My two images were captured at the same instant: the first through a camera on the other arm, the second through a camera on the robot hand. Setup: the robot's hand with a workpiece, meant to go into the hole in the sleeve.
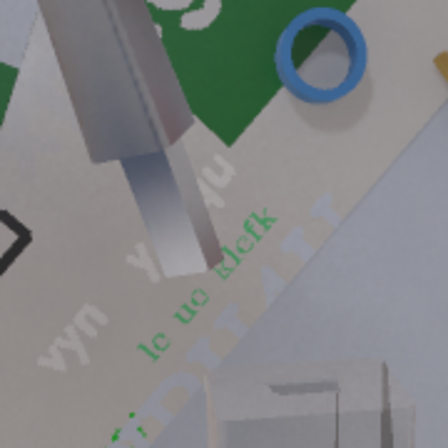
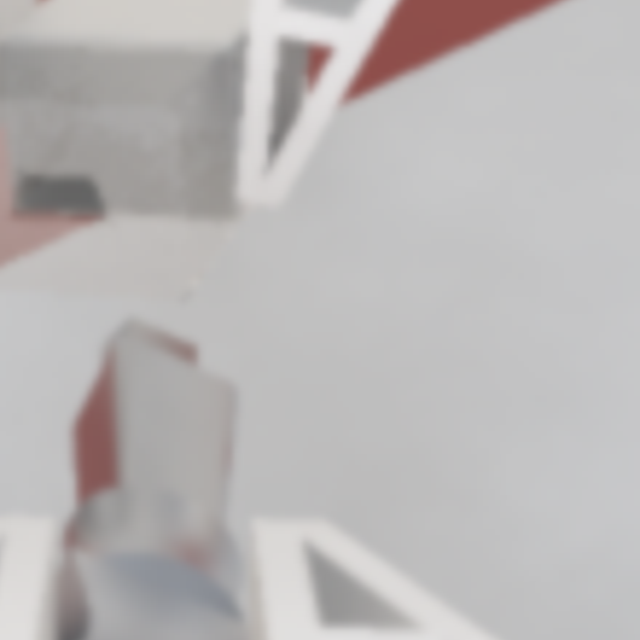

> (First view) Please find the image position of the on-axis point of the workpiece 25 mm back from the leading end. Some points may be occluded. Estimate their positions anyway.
[110, 53]
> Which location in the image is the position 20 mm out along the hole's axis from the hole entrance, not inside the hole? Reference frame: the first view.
[304, 214]
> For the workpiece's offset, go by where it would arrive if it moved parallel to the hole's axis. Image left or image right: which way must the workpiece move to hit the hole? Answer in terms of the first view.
Image right
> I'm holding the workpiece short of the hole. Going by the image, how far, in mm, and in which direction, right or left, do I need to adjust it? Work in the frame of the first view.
12.9 mm, right
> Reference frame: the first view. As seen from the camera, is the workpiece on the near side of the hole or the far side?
far
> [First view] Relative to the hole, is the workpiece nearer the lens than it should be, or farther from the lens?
Farther
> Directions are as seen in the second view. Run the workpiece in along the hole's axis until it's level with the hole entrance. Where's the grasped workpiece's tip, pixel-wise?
[202, 279]
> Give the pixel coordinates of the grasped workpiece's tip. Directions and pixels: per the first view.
[191, 269]
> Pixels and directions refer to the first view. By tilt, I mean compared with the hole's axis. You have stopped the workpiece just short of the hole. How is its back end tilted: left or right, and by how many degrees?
Left, 16°
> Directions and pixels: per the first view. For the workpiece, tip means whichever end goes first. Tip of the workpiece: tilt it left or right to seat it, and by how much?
Left by 16°
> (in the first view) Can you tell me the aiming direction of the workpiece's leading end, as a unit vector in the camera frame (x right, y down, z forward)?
[0.28, 0.83, 0.49]
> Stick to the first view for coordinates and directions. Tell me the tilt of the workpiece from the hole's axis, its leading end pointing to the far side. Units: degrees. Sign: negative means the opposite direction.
+9
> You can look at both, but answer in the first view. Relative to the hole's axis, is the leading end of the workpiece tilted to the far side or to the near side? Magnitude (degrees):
far side, 9°
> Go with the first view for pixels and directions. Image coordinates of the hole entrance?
[305, 386]
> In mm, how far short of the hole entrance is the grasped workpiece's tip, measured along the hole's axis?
13.0 mm
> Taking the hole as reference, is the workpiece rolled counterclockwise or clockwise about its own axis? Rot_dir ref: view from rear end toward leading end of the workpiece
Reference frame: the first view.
clockwise
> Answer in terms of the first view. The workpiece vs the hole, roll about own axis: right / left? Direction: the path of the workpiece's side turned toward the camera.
left
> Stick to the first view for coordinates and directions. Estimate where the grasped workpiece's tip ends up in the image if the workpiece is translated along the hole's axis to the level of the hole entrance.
[196, 374]
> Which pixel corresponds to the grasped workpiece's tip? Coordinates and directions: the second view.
[155, 345]
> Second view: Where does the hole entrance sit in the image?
[56, 199]
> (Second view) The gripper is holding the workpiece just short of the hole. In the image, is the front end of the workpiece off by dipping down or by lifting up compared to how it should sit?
down
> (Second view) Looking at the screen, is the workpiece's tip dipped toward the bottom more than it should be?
Yes
